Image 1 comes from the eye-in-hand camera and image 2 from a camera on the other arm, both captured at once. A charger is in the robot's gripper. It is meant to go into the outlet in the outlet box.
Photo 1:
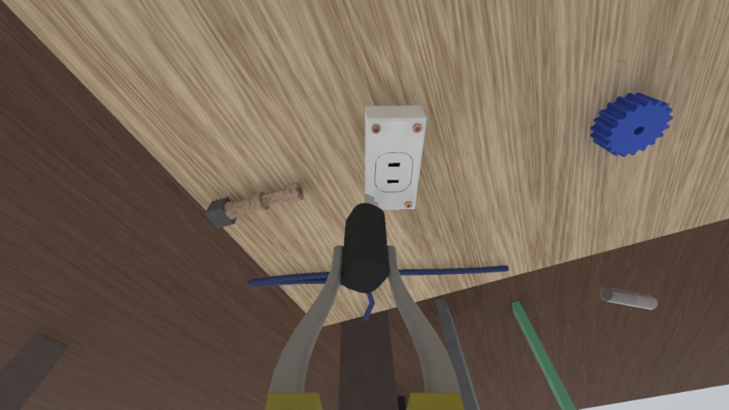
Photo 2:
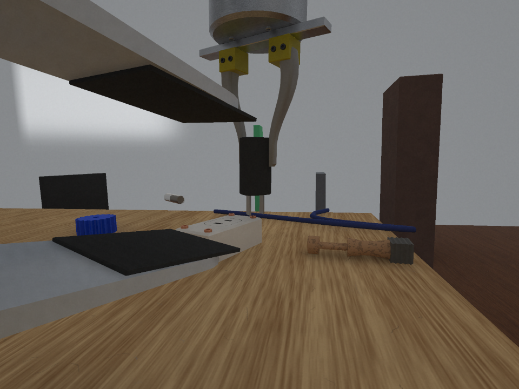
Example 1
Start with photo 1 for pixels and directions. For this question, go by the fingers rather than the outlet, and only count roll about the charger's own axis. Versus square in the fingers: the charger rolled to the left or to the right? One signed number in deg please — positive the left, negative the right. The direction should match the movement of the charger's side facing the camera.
-29
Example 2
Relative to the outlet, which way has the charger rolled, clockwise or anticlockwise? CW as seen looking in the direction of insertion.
clockwise
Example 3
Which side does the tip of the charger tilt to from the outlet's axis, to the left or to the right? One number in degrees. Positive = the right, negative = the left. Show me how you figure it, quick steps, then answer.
Tip at (364, 202)
50 mm back along its center line: (364, 256)
If it were straight, that would be at (368, 257)
The difference has a component of 3.4 px to the left
At about 1.83 px/mm, that's 3.4 / 1.83 = 1.9 mm
Its rear end leans asin(1.9 / 50) = 2° that way, so its tip points to the right
Answer: 2
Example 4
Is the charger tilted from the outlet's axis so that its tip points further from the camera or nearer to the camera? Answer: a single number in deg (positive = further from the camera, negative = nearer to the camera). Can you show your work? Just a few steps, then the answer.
If it were straight, the charger would be seen about 37° from end-on
It's seen about 36° from end-on
Its rear end leans 37 - 36 = 1° nearer to the camera, so its tip points further from the camera
Answer: 1
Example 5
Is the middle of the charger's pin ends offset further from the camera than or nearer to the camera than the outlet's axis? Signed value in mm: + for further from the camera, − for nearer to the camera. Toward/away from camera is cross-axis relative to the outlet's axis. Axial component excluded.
16.8
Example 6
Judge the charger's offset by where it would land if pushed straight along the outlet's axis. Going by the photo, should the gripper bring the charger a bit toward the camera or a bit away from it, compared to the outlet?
A bit toward the camera, 16.8 mm.
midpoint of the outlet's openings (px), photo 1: (393, 173)
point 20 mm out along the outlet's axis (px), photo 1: (397, 190)
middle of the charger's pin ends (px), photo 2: (255, 214)
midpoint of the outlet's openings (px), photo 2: (223, 221)
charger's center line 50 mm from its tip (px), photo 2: (255, 155)
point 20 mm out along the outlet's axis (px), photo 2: (222, 198)
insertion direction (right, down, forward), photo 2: [0.02, 0.99, 0.11]
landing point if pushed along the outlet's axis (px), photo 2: (255, 219)
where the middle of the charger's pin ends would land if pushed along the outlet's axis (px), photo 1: (364, 198)
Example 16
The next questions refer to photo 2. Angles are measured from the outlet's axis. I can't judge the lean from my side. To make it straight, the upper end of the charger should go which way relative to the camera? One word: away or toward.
away
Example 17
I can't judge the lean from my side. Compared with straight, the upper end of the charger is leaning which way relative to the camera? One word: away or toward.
toward
